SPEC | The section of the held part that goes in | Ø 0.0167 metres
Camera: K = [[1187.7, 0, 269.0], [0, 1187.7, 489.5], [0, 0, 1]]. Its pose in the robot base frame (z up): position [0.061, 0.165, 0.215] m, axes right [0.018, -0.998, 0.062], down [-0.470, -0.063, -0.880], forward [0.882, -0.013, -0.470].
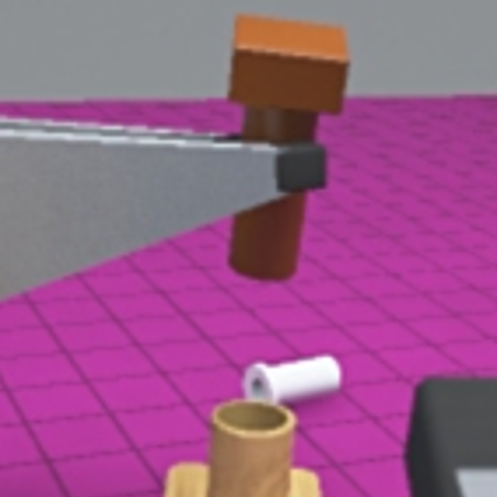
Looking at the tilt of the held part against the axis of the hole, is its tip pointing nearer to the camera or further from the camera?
further
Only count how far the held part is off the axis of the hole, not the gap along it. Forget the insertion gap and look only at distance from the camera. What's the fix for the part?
Move it away from the camera.
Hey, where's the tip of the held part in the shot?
[262, 265]
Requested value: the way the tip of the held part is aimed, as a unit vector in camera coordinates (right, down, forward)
[-0.12, 0.80, 0.59]
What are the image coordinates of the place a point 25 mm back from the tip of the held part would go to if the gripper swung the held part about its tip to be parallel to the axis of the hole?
[268, 159]
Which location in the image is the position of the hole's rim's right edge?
[288, 418]
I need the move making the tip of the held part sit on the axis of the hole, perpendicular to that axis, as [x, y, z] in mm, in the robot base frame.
[5.6, 0.1, 0.0]
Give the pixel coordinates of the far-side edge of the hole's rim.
[253, 402]
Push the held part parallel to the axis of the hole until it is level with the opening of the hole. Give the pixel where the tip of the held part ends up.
[252, 425]
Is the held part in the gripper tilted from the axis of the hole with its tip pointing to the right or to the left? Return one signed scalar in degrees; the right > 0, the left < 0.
-3.3
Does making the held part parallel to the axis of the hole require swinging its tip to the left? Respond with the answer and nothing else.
no
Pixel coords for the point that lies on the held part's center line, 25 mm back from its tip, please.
[275, 164]
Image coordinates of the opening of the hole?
[252, 416]
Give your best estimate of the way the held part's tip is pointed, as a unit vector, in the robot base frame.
[0.14, 0.06, -0.99]
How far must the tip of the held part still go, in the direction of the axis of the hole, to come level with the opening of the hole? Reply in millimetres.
42 mm
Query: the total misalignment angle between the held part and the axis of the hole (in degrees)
8.8 deg
